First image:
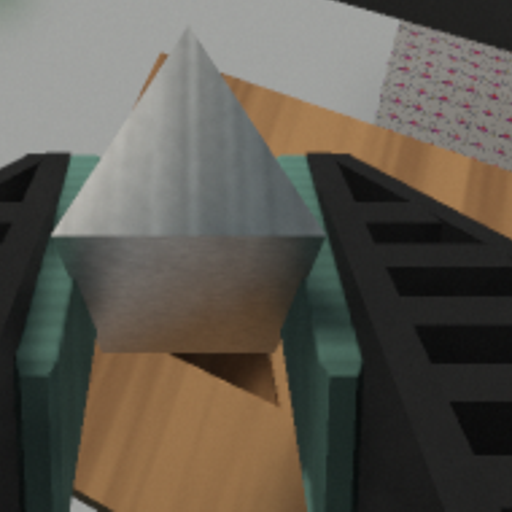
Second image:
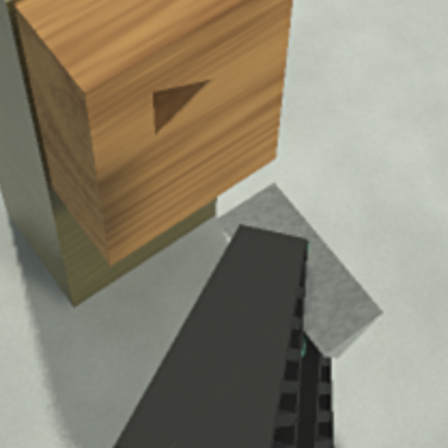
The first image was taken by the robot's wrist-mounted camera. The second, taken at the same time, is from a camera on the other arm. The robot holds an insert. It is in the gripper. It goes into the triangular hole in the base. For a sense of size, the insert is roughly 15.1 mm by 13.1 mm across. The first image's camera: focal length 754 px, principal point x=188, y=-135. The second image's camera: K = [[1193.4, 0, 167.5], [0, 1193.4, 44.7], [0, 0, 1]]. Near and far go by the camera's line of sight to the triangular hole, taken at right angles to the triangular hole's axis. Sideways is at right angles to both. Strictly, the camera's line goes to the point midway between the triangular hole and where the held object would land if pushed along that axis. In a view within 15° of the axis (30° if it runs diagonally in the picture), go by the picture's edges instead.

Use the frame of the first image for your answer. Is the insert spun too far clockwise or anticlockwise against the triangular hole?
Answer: anticlockwise
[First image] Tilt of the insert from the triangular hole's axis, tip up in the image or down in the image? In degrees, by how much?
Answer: up, 1°
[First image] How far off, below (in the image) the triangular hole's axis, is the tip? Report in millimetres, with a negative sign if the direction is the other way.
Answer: 3
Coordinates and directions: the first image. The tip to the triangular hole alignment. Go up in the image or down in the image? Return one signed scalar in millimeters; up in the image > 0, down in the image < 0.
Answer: 3
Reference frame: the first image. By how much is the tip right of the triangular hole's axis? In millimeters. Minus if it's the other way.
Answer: -2
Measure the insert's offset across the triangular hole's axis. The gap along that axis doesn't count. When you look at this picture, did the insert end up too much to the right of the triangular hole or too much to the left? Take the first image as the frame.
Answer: left
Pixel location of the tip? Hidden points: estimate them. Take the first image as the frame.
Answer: x=188, y=296
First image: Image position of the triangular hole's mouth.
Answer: x=223, y=326
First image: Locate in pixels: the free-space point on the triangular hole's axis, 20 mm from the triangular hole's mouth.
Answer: x=212, y=280
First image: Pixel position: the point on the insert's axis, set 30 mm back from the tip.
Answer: x=188, y=173
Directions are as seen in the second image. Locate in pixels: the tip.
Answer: x=241, y=210
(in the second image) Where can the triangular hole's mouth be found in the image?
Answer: x=174, y=103
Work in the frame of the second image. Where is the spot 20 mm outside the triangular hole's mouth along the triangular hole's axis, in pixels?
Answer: x=230, y=170
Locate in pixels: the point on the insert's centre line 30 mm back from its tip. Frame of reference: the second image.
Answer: x=338, y=330
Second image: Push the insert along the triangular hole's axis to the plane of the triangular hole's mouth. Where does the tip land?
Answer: x=159, y=111
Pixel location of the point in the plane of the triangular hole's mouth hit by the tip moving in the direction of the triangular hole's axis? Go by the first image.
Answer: x=211, y=360
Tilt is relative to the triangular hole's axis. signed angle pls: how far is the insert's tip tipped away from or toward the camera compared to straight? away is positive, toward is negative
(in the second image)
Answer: -5°
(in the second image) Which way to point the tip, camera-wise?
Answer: Away from the camera.
